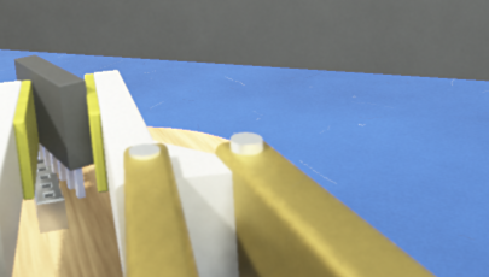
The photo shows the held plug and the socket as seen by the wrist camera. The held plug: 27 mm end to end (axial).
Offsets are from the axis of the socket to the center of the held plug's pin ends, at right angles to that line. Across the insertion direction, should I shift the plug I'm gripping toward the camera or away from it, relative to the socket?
I should shift it away from the camera.
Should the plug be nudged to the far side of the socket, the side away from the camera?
Yes
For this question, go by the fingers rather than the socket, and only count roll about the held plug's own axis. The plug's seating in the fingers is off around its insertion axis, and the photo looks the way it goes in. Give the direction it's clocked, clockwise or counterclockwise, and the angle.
counterclockwise, 22°
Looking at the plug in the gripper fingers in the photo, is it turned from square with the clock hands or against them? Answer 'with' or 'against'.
against
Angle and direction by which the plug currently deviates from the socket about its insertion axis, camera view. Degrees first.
14° counterclockwise
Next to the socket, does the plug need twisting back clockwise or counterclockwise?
clockwise
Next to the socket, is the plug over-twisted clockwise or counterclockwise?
counterclockwise
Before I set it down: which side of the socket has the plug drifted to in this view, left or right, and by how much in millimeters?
Right, 4 millimeters
